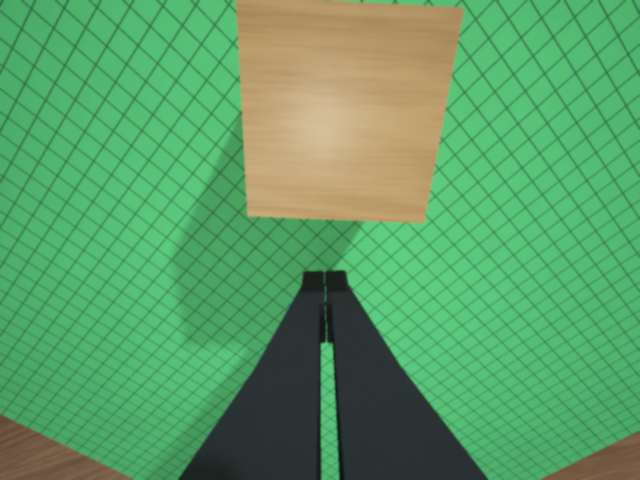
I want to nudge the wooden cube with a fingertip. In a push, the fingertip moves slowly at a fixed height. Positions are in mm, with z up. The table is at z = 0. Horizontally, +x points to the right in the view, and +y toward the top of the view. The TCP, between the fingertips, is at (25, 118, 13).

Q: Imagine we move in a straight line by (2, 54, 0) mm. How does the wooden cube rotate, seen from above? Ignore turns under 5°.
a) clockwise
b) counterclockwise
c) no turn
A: c

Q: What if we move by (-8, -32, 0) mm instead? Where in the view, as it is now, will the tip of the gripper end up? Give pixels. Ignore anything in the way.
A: (308, 344)

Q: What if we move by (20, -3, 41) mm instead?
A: (386, 361)
